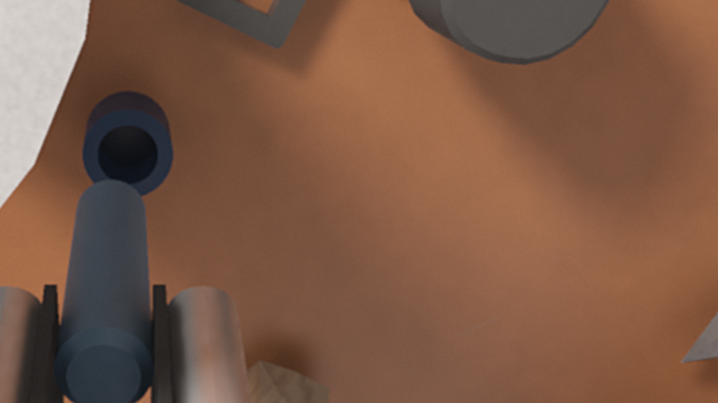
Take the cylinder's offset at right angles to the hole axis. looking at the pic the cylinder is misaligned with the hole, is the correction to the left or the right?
to the right
